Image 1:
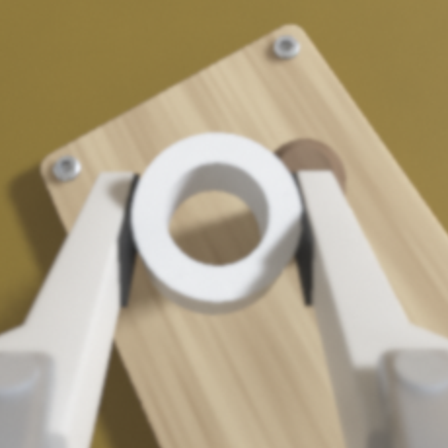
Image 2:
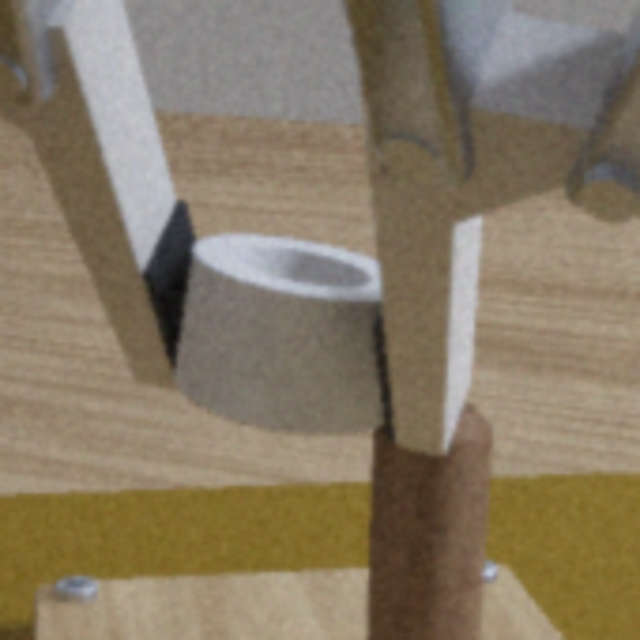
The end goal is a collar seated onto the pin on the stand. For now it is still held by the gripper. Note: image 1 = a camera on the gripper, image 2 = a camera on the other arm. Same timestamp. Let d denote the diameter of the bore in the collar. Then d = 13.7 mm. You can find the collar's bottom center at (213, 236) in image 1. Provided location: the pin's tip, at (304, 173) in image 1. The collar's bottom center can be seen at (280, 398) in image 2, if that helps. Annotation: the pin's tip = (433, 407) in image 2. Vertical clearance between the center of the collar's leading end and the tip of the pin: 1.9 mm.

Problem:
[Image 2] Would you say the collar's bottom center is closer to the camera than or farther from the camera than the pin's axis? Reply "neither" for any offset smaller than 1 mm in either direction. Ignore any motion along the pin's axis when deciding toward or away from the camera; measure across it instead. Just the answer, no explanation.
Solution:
Closer
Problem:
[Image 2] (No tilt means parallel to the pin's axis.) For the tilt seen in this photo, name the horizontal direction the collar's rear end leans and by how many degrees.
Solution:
Right, 9°
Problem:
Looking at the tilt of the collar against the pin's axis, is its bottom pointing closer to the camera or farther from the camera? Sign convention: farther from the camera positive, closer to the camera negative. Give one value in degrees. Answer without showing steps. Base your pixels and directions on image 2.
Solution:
3
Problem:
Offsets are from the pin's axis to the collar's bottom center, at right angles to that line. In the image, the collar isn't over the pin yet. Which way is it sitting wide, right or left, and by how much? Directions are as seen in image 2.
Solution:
Left, 15.8 mm
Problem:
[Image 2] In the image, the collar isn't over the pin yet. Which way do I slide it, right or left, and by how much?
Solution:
Right, 15.8 mm
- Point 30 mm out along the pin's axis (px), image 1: (297, 94)
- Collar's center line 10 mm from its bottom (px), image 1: (216, 219)
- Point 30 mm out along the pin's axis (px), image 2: (447, 108)
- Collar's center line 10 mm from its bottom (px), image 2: (297, 302)
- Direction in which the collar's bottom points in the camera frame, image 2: [-0.18, 0.89, 0.42]
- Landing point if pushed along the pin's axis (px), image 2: (280, 417)
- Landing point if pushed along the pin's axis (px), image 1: (215, 239)
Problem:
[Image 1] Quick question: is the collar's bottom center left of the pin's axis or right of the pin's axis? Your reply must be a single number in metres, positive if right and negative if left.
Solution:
-0.0156
